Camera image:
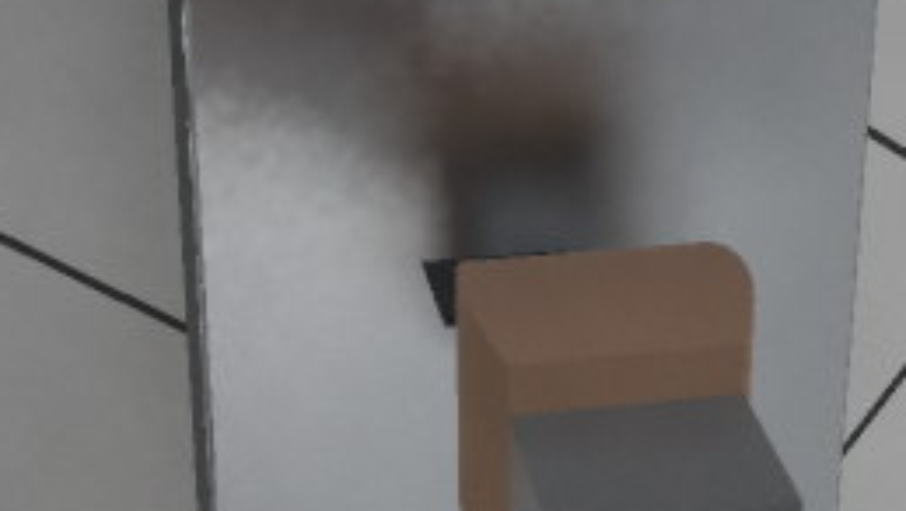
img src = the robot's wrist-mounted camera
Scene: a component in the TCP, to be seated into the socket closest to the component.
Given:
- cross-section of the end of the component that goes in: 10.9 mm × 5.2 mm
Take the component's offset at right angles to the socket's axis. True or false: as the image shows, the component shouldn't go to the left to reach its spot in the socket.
False
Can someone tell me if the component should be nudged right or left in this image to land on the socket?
It should be nudged left.
